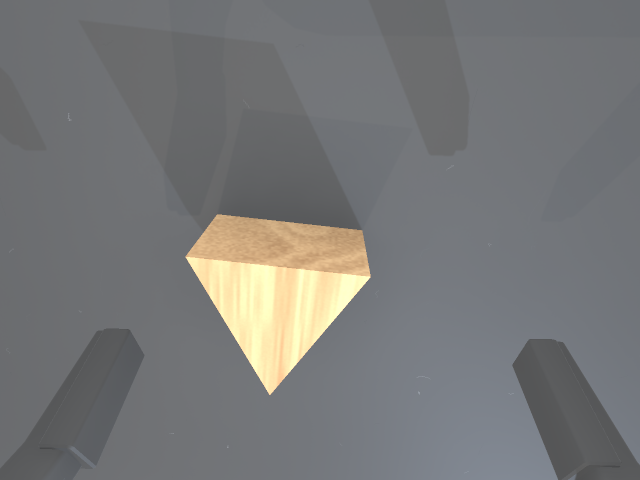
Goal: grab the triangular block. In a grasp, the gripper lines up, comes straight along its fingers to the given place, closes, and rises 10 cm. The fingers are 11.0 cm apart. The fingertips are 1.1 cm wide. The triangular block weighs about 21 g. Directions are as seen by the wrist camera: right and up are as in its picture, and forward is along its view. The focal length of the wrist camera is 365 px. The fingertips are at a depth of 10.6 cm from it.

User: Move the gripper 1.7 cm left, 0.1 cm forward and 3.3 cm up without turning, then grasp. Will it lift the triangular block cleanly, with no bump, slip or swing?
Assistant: Yes
